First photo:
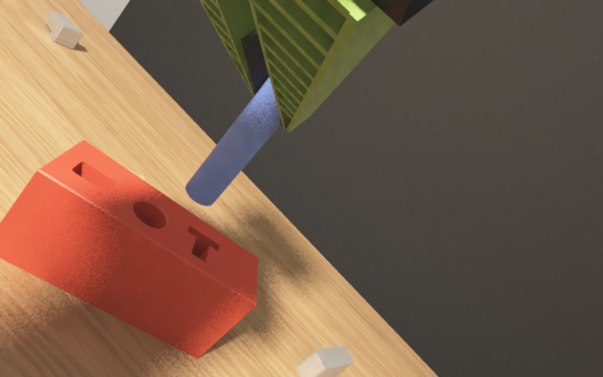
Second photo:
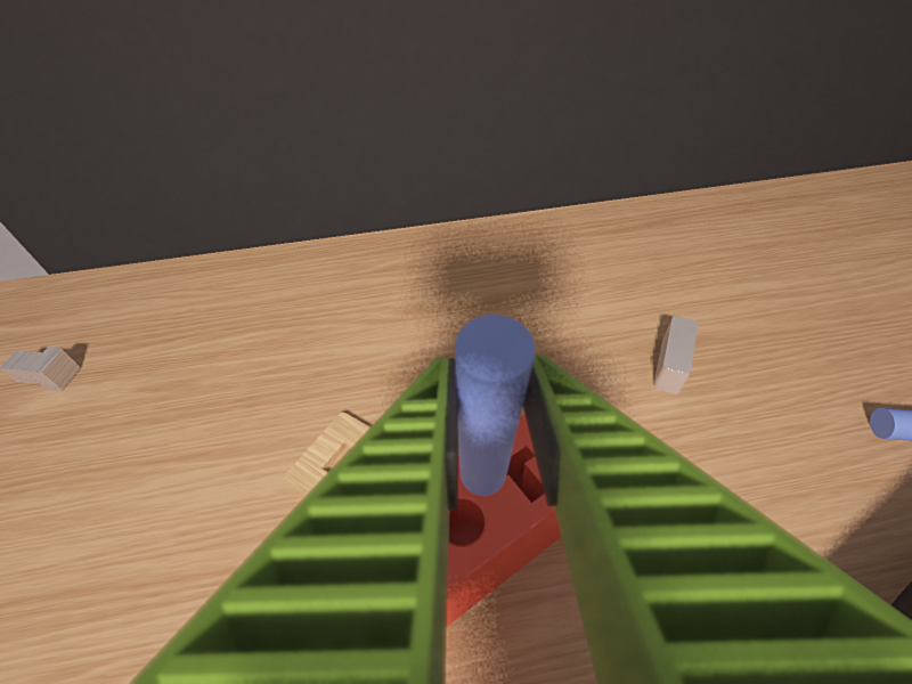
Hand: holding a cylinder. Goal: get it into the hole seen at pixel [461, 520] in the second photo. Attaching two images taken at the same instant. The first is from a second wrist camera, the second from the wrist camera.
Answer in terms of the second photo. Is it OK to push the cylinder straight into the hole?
No. Tilt the cylinder's upper end 8° away from the camera, pivoting on its lower end. Move the cylinder 0.009 m left and 0.008 m toward the camera. Then slide it straight in.
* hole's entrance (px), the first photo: (151, 213)
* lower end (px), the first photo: (200, 193)
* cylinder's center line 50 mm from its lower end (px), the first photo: (257, 123)
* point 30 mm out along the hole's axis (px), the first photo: (186, 173)
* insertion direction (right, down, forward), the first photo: [-0.68, 0.68, 0.27]
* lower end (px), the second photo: (483, 472)
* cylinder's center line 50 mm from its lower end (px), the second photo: (488, 417)
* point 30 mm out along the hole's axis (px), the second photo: (458, 489)
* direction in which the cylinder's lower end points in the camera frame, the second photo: [0.02, 0.54, 0.84]
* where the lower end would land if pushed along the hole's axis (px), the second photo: (483, 499)
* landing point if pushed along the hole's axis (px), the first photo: (172, 224)

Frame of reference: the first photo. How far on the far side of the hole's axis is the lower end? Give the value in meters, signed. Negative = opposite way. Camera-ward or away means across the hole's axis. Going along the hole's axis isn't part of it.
0.004

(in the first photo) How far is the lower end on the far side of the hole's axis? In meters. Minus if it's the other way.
0.004
